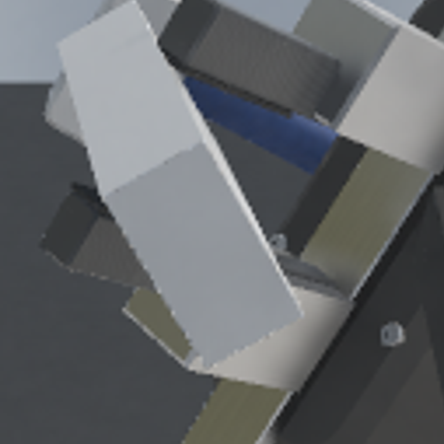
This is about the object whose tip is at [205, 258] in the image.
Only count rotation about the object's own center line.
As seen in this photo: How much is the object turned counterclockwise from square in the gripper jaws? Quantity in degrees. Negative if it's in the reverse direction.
-30.2

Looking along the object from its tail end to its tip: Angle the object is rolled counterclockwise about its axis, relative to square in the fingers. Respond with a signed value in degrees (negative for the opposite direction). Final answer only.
30.2

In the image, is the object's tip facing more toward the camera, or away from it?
Toward

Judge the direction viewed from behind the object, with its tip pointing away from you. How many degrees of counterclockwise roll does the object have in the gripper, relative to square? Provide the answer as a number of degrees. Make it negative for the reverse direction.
30.2
